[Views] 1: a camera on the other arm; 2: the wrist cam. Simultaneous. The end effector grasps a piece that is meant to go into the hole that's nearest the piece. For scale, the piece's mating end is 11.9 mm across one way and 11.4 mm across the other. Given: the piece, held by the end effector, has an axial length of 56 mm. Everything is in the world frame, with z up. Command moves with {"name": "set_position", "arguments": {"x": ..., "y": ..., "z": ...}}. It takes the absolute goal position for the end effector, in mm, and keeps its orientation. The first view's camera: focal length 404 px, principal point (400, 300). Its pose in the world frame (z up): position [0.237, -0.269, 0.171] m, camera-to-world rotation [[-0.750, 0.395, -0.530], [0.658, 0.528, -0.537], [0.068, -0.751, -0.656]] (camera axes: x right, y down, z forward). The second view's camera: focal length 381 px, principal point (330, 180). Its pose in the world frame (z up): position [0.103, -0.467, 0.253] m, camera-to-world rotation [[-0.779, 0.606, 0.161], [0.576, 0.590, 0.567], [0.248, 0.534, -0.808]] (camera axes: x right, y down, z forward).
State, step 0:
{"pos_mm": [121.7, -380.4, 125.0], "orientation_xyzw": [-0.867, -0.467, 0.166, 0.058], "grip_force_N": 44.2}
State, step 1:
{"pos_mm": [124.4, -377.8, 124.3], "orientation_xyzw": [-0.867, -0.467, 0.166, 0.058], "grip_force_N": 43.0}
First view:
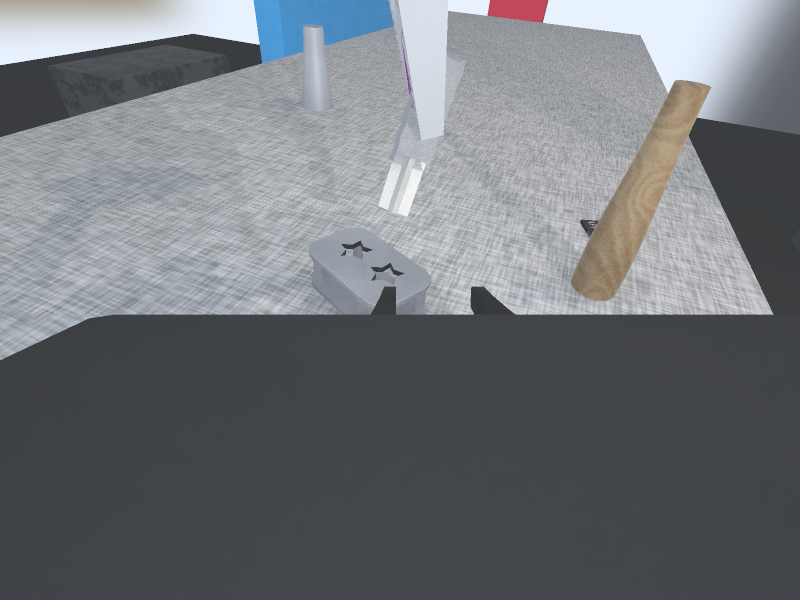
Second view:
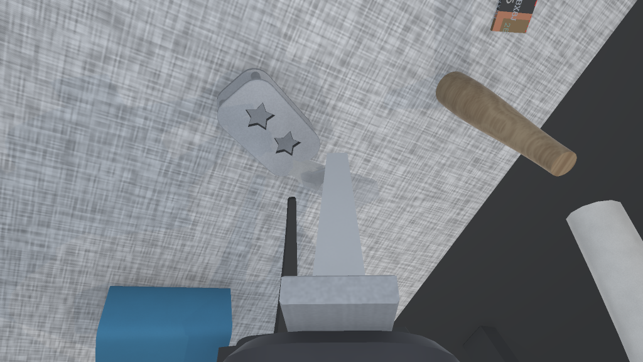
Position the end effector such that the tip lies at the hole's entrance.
{"name": "set_position", "arguments": {"x": 126.3, "y": -377.7, "z": 94.6}}
